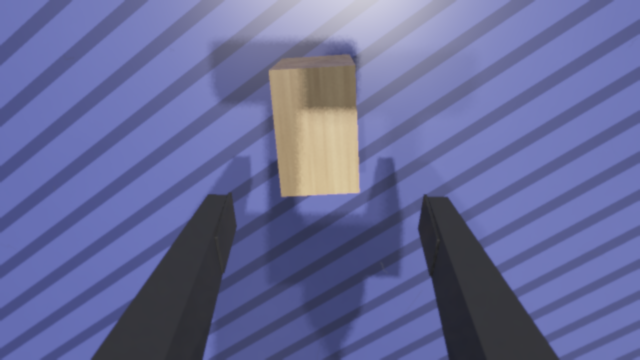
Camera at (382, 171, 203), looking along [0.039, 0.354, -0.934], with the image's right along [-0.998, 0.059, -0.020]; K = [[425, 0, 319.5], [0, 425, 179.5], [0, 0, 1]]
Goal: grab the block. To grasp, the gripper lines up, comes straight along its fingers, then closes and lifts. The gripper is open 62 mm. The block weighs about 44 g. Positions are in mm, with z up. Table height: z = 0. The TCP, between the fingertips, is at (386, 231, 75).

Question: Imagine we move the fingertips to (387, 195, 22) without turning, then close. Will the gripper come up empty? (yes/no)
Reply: no

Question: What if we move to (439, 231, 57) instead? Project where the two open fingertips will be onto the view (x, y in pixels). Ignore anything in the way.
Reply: (106, 196) and (270, 197)

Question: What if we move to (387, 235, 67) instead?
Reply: (237, 211) and (412, 213)

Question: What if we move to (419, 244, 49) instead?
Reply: (172, 217) and (325, 219)

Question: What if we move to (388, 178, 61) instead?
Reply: (216, 42) and (411, 43)
